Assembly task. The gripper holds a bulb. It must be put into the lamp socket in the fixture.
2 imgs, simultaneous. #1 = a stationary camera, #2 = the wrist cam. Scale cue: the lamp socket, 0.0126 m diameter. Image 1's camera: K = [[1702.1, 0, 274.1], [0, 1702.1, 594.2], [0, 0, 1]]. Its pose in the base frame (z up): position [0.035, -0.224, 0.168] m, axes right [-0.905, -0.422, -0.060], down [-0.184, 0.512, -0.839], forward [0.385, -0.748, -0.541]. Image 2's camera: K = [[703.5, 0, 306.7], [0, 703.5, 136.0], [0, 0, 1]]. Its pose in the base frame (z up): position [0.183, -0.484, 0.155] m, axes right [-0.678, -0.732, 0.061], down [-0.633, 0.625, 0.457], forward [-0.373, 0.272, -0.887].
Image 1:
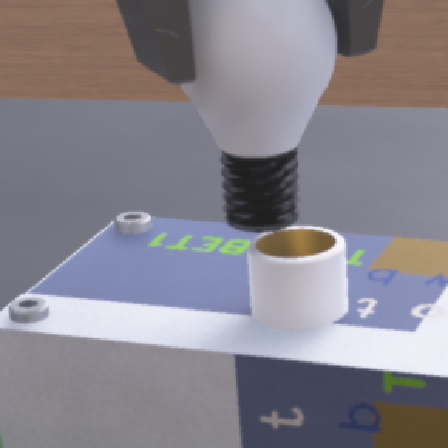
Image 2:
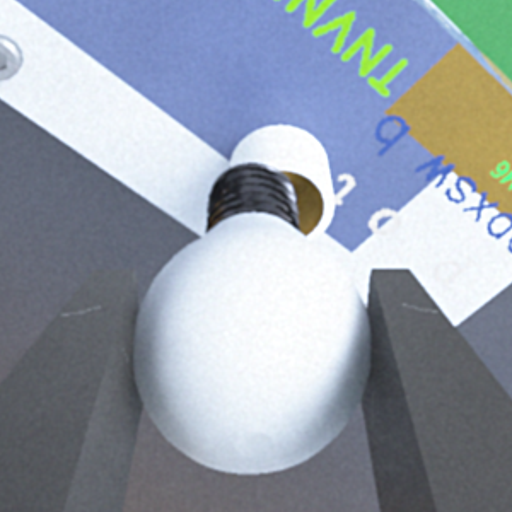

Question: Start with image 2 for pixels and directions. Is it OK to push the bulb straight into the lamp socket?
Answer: No. Shift the bulb 4 mm right and 4 mm to the far side. Then slide it straight in.
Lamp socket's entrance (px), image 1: [295, 243]
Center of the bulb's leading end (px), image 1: [261, 219]
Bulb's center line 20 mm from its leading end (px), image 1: [256, 90]
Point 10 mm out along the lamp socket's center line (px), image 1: [292, 179]
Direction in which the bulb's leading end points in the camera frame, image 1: [0.04, 0.83, 0.56]
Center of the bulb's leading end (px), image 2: [252, 197]
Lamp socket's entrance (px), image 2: [280, 208]
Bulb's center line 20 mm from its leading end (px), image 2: [253, 300]
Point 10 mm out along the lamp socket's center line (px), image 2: [283, 250]
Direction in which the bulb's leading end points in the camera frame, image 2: [-0.07, -0.48, 0.87]
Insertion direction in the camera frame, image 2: [-0.06, -0.46, 0.89]
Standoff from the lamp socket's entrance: 3 mm
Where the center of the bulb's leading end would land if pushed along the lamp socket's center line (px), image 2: [252, 184]
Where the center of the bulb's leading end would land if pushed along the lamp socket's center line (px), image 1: [263, 239]
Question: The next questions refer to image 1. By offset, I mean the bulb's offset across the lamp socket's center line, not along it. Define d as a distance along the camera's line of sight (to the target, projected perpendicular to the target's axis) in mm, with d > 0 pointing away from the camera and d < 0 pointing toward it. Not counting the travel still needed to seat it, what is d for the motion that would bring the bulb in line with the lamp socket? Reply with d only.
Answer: -2
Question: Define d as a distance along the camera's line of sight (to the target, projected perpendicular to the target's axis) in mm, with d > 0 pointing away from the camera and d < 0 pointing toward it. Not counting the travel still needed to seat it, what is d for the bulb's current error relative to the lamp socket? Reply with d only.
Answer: 2
